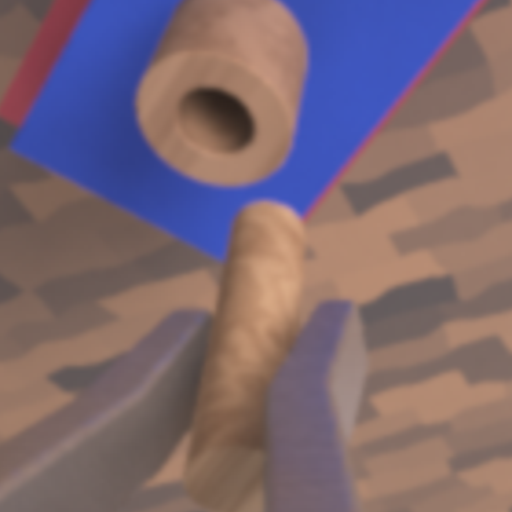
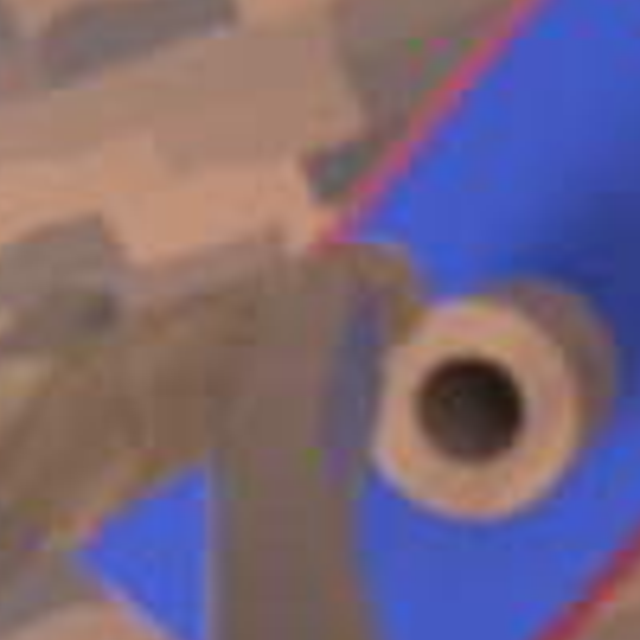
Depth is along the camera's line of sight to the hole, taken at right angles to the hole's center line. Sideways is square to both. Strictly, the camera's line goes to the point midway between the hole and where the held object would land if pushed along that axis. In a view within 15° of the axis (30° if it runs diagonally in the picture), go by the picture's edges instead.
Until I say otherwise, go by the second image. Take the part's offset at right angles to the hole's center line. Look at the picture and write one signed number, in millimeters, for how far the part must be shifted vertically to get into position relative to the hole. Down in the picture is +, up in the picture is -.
+16.3 mm
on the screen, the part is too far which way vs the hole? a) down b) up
b
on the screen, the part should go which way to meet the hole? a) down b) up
a
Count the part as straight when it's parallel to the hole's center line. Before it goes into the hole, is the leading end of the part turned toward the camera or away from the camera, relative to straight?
toward
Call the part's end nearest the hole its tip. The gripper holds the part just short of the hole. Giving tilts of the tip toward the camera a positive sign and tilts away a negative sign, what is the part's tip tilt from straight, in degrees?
+6°
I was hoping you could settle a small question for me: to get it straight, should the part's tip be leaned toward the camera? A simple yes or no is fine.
No
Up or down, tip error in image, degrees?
Up 2°
